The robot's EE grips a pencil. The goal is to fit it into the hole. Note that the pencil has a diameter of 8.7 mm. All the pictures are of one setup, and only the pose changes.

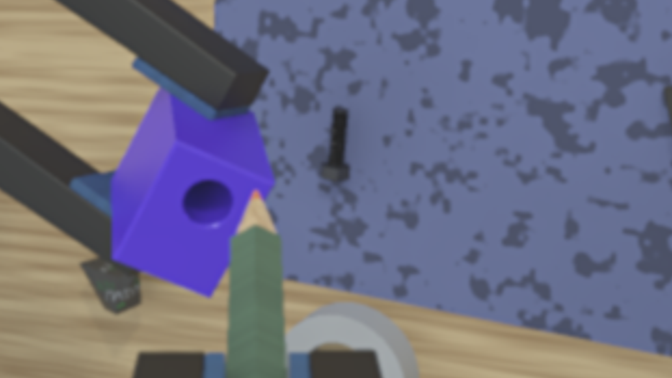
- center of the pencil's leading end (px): (256, 192)
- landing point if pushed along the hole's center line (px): (242, 140)
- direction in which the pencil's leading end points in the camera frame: [-0.01, -0.39, 0.92]
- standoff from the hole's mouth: 23 mm

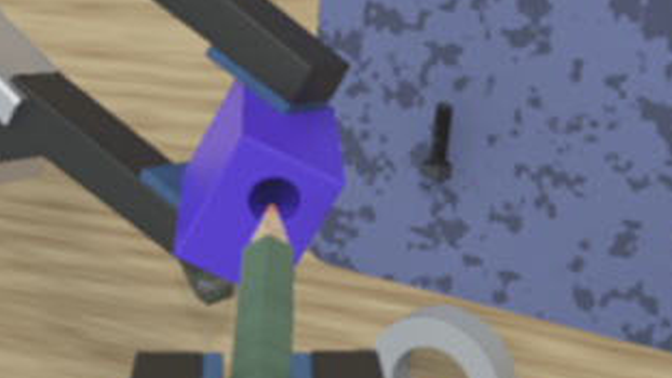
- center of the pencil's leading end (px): (272, 207)
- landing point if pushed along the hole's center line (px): (271, 179)
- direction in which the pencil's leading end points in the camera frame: [0.02, -0.35, 0.94]
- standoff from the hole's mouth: 11 mm

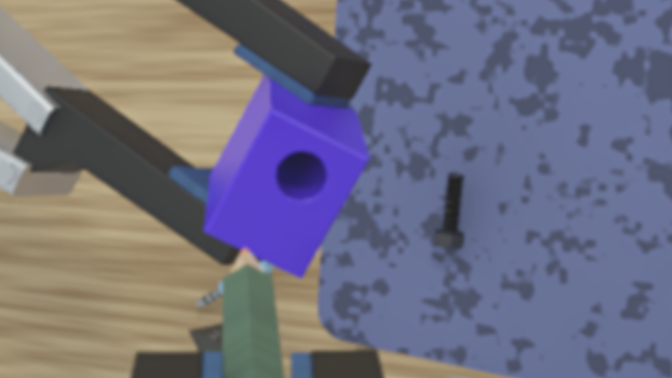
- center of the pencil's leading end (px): (245, 250)
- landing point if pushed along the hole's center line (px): (246, 210)
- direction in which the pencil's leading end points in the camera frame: [-0.04, -0.23, 0.97]
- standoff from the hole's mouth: 21 mm

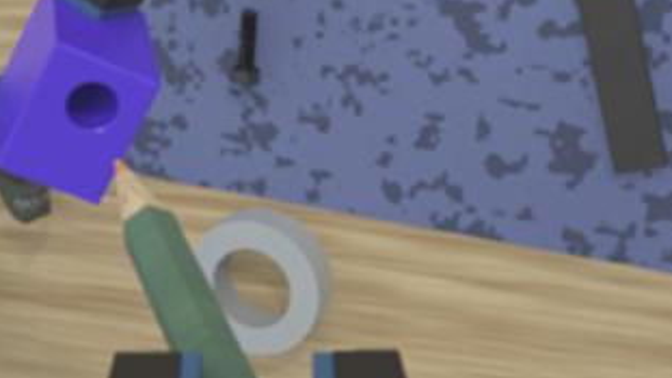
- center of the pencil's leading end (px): (117, 162)
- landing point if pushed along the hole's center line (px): (108, 100)
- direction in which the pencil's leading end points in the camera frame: [-0.32, -0.48, 0.82]
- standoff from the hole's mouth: 24 mm

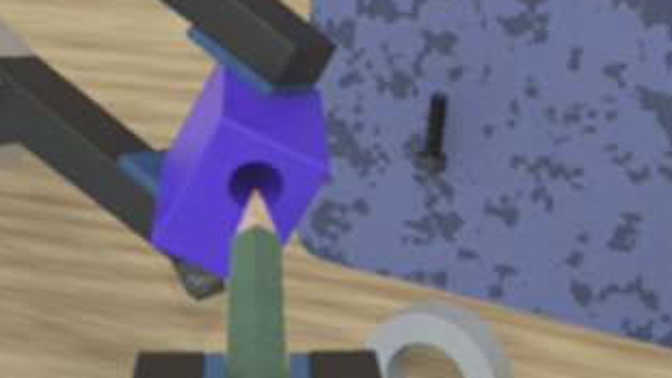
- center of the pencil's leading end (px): (256, 192)
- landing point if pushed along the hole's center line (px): (256, 187)
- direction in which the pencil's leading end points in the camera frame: [-0.01, -0.39, 0.92]
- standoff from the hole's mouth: 2 mm

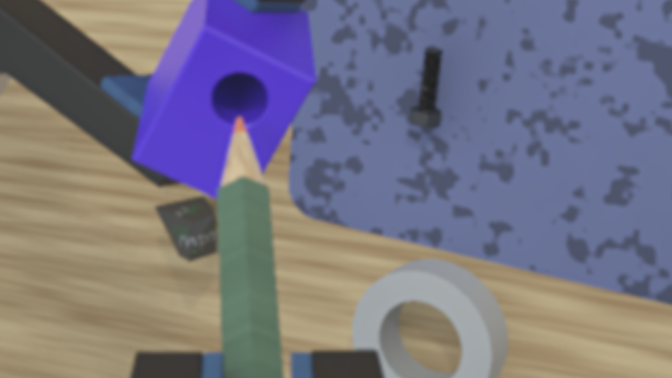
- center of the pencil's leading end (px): (239, 119)
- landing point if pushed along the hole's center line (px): (239, 110)
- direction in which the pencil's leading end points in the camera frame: [-0.05, -0.59, 0.80]
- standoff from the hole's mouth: 4 mm

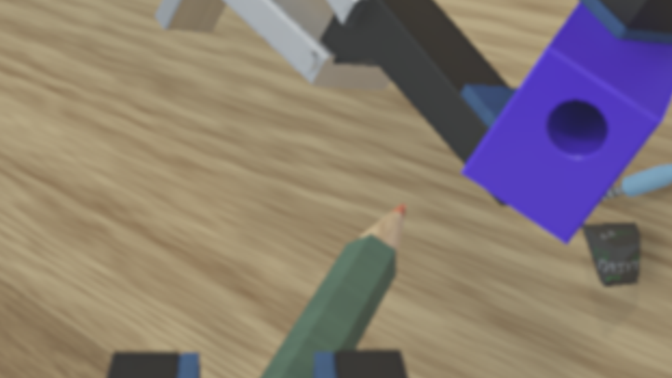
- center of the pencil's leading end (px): (403, 206)
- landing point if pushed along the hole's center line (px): (407, 201)
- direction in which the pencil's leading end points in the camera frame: [0.32, -0.36, 0.88]
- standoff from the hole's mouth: 2 mm

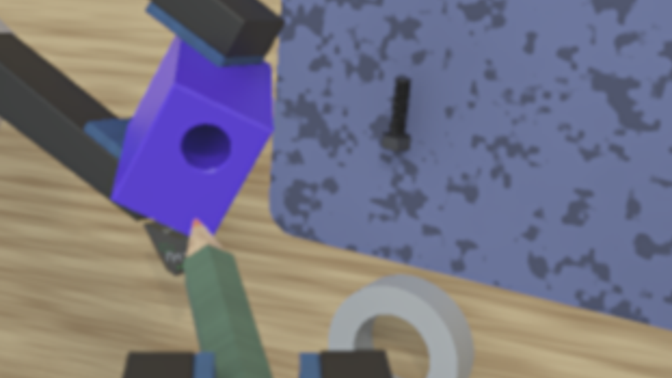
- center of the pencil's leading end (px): (196, 221)
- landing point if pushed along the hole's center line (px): (201, 159)
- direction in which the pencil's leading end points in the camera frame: [-0.15, -0.31, 0.94]
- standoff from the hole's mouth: 25 mm
